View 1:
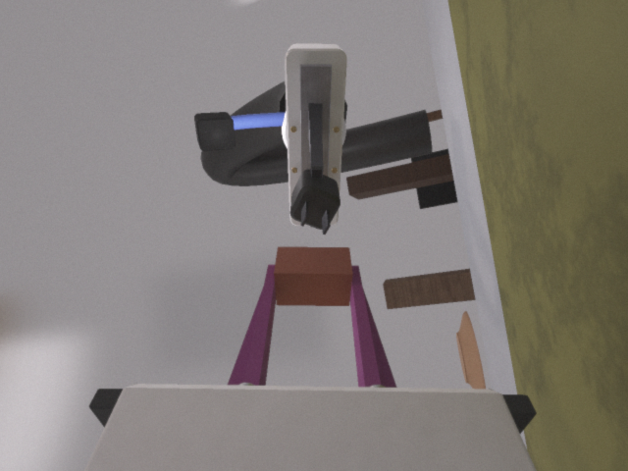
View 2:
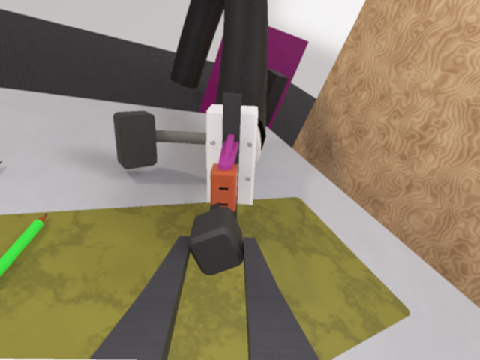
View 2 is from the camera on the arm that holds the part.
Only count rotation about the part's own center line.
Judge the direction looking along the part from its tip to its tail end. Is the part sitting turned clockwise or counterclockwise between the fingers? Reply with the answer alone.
Clockwise

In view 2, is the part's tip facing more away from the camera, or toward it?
Away

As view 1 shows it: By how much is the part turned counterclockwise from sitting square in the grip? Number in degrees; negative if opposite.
-24.4

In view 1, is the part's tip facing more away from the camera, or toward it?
Toward

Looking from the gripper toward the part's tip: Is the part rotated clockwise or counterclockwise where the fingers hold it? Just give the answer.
Counterclockwise
